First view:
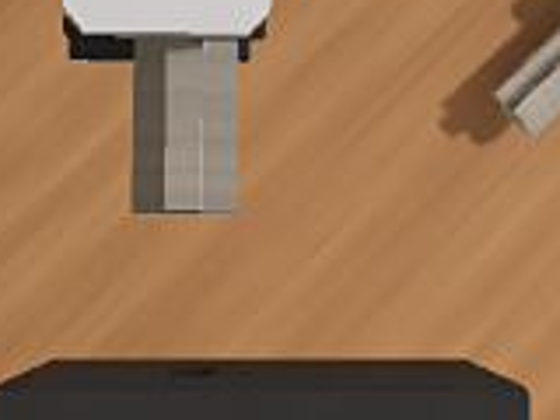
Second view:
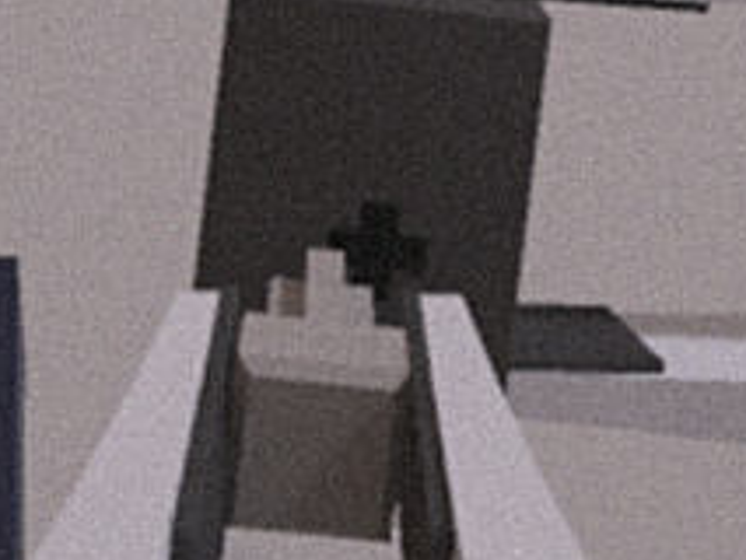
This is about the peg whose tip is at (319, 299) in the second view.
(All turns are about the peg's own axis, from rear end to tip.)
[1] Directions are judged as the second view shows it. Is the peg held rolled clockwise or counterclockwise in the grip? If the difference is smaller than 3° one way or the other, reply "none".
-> Clockwise
